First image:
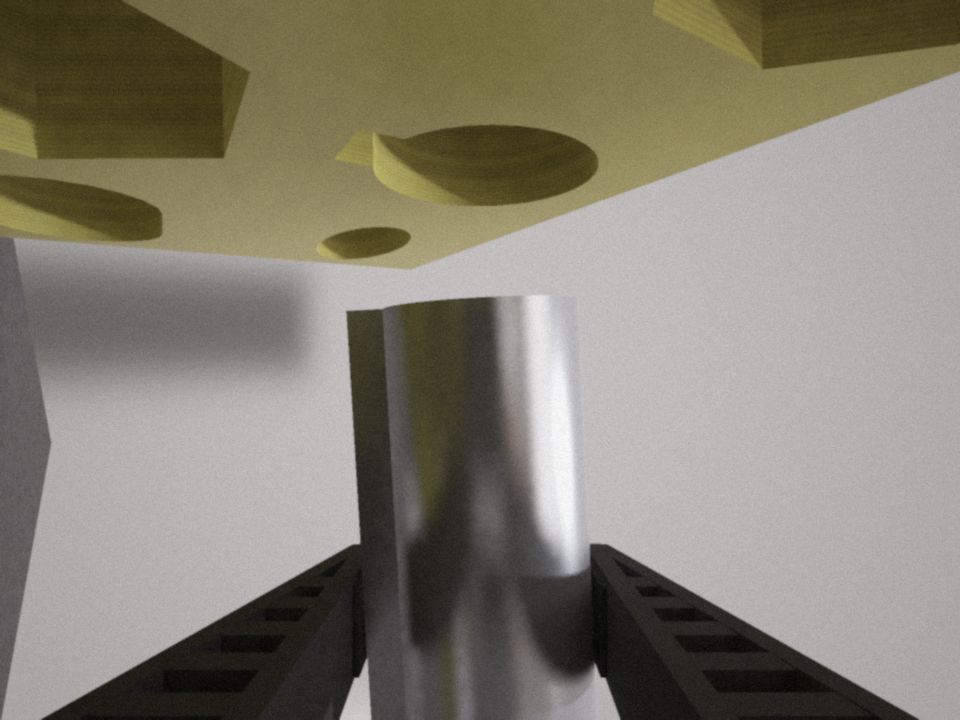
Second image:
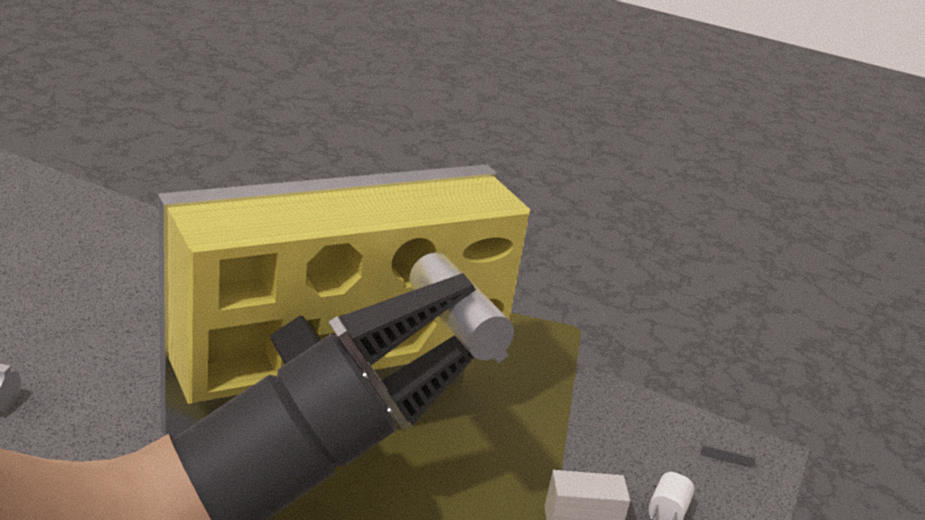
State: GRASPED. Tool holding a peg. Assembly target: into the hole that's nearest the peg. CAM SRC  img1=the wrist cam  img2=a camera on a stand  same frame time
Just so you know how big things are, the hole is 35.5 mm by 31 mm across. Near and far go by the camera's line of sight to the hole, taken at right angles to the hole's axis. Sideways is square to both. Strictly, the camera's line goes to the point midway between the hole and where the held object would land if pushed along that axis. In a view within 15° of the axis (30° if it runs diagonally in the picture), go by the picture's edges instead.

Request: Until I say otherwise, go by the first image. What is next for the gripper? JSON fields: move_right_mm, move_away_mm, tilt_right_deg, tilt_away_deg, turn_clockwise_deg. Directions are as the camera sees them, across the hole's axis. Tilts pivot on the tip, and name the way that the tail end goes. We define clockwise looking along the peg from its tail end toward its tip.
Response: {"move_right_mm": 1.2, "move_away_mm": -2.3, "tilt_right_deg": -2, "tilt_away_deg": -1, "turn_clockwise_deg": 32}

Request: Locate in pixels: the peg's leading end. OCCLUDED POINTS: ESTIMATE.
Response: [479, 305]

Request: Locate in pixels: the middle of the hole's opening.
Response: [486, 174]

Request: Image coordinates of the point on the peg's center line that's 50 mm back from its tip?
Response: [497, 642]

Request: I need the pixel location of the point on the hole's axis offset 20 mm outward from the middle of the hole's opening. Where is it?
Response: [488, 316]

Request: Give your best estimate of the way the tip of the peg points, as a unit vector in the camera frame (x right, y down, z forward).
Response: [-0.05, -1.00, -0.03]

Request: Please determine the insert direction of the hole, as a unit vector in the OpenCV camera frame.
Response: [-0.02, -1.00, -0.01]

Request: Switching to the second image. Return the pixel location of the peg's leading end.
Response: [430, 273]

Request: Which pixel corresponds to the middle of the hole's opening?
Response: [414, 259]

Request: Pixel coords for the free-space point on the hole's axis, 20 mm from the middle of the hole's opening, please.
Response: [428, 275]

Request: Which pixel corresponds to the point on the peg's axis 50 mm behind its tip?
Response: [468, 314]

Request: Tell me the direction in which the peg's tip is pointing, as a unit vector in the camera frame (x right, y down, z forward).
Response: [-0.46, -0.45, 0.77]

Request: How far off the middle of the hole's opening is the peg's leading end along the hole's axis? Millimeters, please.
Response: 18.2 mm

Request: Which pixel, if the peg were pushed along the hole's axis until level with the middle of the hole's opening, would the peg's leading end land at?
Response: [418, 258]

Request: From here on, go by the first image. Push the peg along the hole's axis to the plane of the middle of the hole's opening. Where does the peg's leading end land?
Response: [478, 179]
